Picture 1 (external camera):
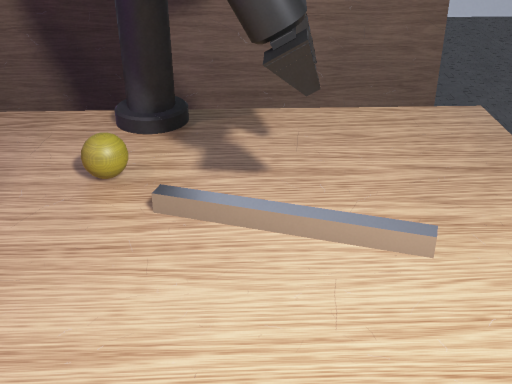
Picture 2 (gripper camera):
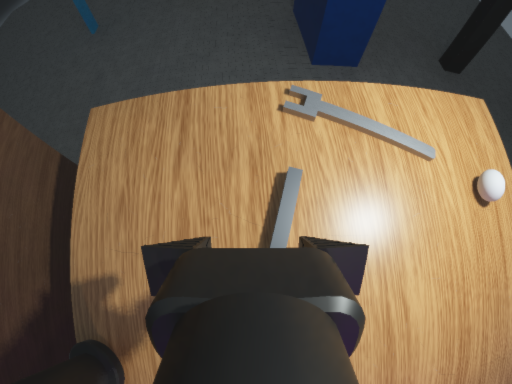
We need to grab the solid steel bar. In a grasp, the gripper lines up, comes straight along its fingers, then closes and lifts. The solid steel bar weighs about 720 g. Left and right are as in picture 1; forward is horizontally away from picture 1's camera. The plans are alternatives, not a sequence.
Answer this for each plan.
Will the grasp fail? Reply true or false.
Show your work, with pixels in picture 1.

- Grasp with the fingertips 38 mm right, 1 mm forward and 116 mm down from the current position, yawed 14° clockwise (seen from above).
Open fingertips: (342, 220) and (354, 187)
Their height above the table: 13 mm
Way in: a finger hits the solid steel bar at (329, 214).
Answer: true

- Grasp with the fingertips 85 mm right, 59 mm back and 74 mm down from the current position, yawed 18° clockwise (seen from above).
Open fingertips: (419, 214) and (429, 177)
Their height above the table: 55 mm
Way in: clear.
Between the pads: nothing. They close 36 mm short of it.
Answer: true

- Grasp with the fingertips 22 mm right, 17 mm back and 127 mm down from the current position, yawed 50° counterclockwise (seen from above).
Open fingertips: (303, 212) and (362, 238)
Their height above the table: 2 mm
Way in: a finger hits the solid steel bar at (356, 225).
Answer: true

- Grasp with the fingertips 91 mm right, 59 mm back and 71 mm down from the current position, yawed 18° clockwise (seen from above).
Open fingertips: (428, 209) and (437, 173)
Their height above the table: 58 mm
Way in: clear.
Between the pads: nothing. They close 70 mm to the side of it.
Answer: true
